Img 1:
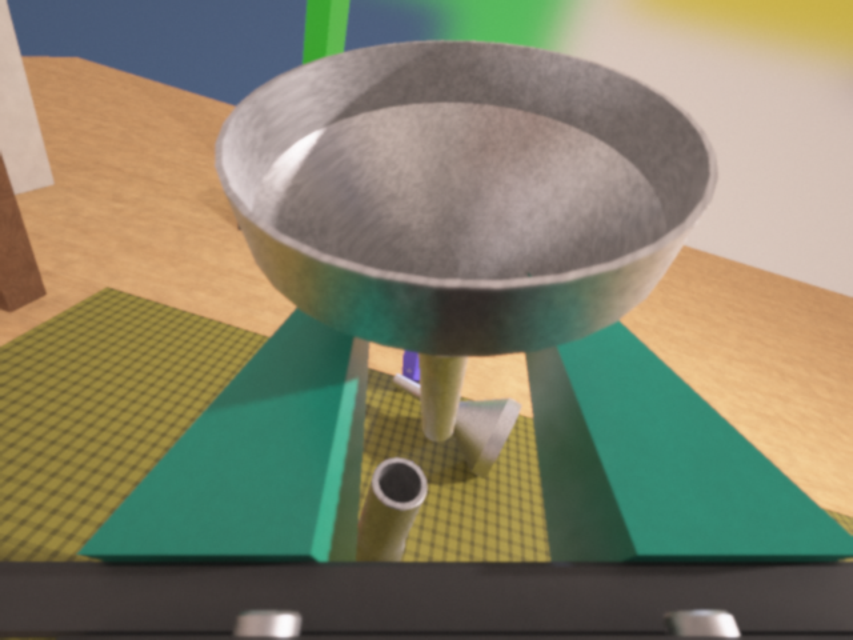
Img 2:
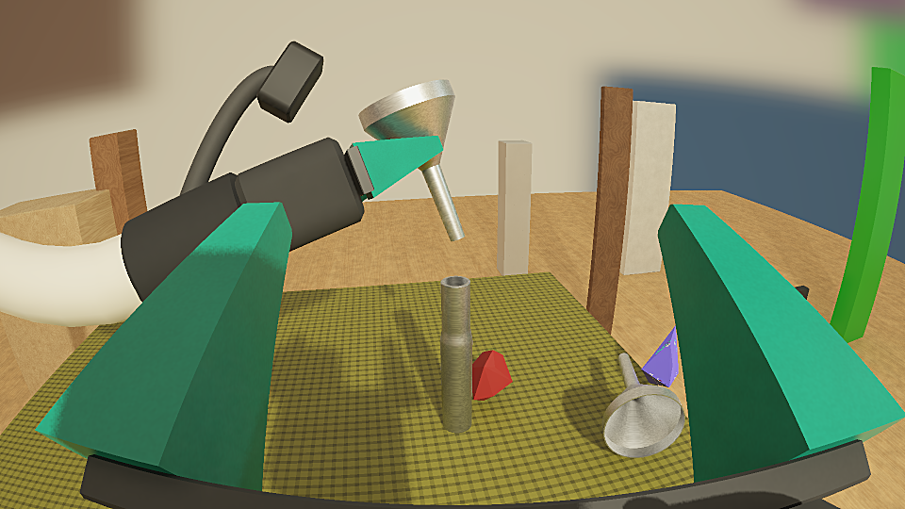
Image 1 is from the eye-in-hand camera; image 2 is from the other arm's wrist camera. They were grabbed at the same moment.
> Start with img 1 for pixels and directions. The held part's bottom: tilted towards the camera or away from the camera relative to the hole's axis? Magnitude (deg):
Away, 20°
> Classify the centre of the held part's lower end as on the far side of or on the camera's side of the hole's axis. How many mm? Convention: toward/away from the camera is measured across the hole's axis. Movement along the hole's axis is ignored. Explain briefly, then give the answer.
Img 1: bottom at [437, 426], hole at [400, 481]
Img 2: bottom at [457, 238], hole at [455, 281]
Let g be the gap along the axis, d the offset away from img 1's camera, and s the offset to the right in img 1
s ≈ 4.8 mm
In img 1 it looks 18.7 mm out along the axis: 0.57 g + 0.82 d - 0.02 s = 18.7
In img 2 it looks 26.5 mm out along the axis: 0.92 g + 0.01 d - 0.39 s = 26.5
Solving: g = 30.8 mm, d = 1.5 mm
Answer: Far side, 1.5 mm
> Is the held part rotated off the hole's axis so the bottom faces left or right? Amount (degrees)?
Right, 8°
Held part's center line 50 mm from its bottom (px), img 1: [445, 325]
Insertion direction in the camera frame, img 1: [-0.25, 0.80, 0.55]
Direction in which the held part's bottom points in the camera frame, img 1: [0.00, 0.63, 0.77]
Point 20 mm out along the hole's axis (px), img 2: [455, 252]
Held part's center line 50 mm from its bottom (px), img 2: [428, 163]
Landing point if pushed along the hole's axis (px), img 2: [458, 284]
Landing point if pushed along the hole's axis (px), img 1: [414, 483]
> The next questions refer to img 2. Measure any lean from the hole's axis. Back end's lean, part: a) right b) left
b
